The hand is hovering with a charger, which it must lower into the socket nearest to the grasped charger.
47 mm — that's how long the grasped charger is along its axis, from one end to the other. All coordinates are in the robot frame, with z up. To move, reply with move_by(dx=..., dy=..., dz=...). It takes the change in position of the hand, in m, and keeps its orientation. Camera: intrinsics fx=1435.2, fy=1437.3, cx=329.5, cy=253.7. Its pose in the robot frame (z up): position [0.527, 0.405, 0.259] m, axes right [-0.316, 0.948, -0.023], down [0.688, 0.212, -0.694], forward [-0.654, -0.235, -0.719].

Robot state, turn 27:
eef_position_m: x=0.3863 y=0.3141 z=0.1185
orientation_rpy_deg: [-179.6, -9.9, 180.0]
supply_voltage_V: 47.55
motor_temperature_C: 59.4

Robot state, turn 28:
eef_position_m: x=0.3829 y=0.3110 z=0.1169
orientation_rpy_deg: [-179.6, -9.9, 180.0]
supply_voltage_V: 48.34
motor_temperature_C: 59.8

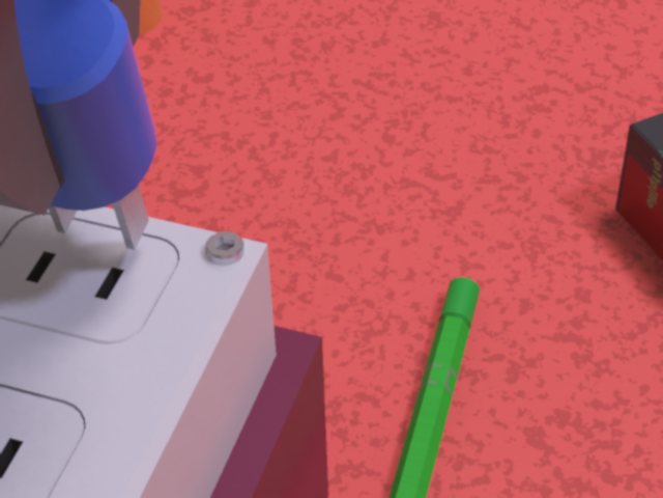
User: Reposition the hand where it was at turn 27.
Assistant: move_by(dx=0.0034, dy=0.0031, dz=0.0016)
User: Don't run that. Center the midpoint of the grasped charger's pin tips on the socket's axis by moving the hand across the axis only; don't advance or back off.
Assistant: move_by(dx=0.0072, dy=-0.0027, dz=0.0000)
